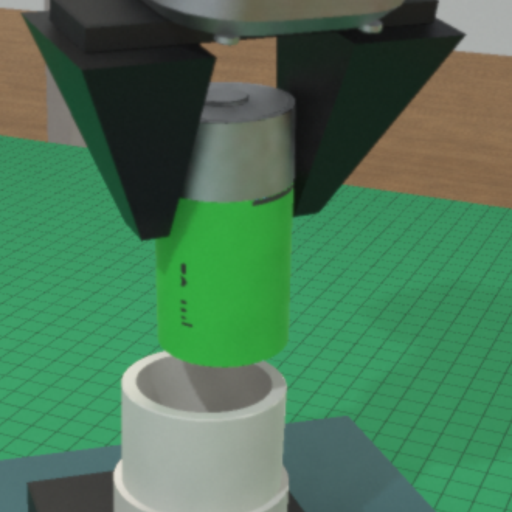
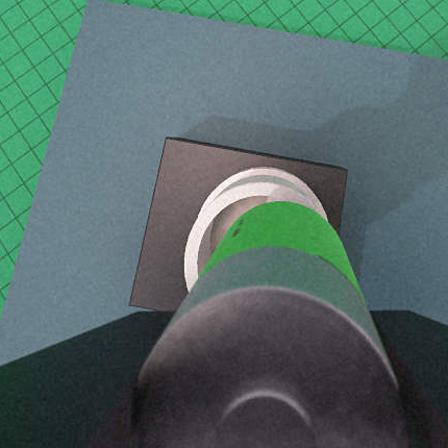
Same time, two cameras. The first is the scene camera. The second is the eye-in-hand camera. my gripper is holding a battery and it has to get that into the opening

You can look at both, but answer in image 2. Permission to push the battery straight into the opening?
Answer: No. Swing the battery's rear end 3° right and 2° up in the image, pivoting on its tip. Move the battery 5.5 mm left and 0.9 mm down in the image. Then push it straight in.
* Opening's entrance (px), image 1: (204, 381)
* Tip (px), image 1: (222, 337)
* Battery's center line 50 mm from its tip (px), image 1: (223, 146)
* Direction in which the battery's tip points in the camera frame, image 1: [0.02, 0.89, 0.46]
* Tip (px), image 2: (281, 269)
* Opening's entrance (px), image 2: (260, 261)
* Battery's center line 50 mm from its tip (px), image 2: (270, 386)
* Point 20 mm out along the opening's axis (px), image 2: (258, 285)
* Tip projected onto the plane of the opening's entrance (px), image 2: (280, 258)
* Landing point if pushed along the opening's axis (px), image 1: (221, 375)
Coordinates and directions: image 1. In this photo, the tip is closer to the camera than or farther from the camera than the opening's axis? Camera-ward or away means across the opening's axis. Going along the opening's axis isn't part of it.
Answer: Farther
